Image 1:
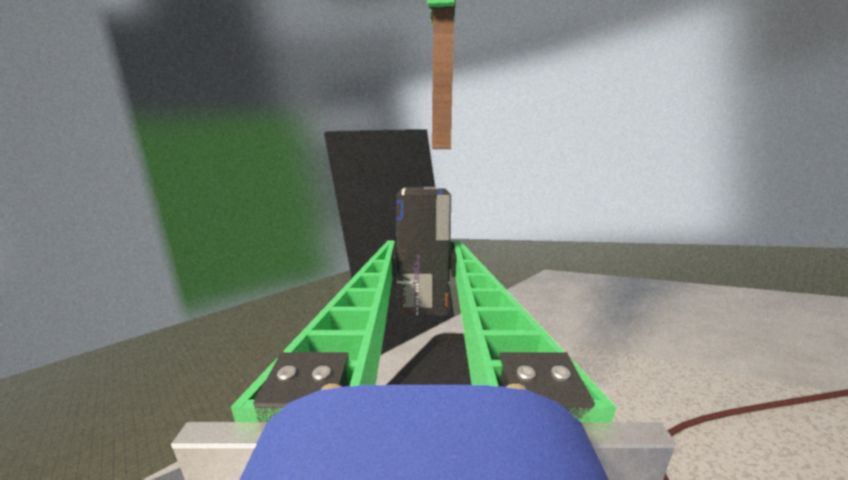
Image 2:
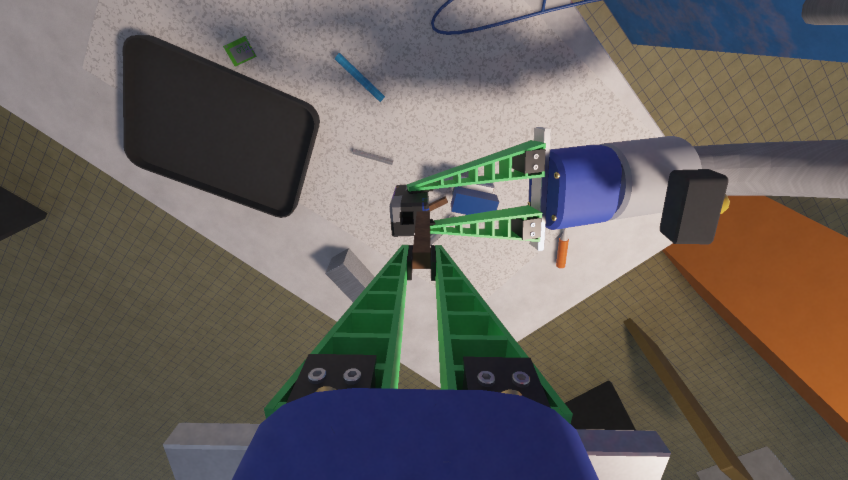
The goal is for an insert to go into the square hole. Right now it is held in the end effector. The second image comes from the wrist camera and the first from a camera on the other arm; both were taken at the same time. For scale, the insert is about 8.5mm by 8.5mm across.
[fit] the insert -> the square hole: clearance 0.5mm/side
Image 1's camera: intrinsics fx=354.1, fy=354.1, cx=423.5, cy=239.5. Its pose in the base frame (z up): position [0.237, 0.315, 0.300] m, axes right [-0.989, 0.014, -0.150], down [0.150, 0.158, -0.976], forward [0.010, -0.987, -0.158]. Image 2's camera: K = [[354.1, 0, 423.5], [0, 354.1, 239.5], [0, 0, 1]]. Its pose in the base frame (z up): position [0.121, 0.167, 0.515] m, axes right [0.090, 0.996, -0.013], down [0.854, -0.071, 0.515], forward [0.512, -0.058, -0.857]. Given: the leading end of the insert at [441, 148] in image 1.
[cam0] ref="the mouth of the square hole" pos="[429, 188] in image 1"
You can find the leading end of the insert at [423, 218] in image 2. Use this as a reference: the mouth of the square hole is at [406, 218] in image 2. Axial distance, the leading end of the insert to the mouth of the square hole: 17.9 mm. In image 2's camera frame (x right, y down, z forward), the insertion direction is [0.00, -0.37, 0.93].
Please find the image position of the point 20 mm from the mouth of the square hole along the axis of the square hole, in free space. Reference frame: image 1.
[429, 145]
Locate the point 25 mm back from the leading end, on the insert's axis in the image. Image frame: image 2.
[422, 231]
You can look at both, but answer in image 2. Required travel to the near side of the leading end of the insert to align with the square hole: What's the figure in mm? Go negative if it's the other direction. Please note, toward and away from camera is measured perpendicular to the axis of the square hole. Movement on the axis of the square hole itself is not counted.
-7
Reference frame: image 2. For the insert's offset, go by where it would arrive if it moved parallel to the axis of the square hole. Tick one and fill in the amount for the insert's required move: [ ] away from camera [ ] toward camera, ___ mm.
Away from camera, 7 mm
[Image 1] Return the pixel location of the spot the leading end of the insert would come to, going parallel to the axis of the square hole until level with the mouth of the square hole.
[441, 189]
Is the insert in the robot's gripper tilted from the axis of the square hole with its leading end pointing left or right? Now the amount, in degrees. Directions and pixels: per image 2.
1° right
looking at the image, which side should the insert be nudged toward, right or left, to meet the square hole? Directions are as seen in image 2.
left
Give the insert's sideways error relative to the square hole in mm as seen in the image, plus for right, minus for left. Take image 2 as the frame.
+11 mm
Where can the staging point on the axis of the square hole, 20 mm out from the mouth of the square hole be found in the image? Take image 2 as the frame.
[405, 228]
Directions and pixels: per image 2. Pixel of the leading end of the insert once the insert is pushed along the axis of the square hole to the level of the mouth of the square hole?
[423, 209]
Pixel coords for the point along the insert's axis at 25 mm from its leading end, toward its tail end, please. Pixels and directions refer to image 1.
[442, 88]
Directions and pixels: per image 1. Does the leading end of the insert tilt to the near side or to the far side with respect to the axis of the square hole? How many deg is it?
1° to the near side
